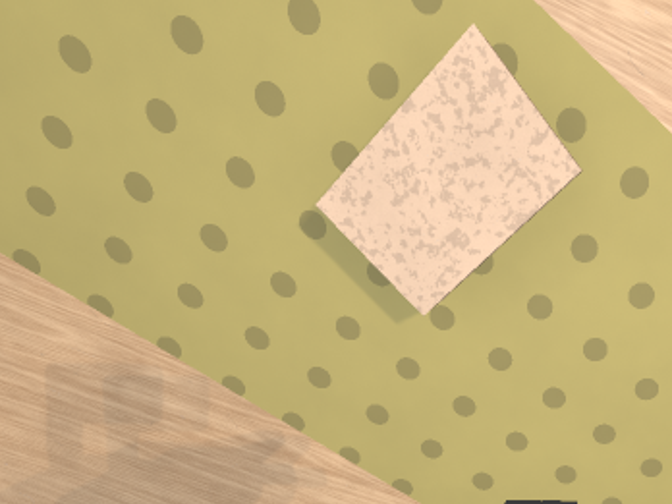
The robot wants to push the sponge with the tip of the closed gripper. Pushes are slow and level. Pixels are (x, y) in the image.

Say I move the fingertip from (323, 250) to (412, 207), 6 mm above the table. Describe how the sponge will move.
It slides along with almost no turn.
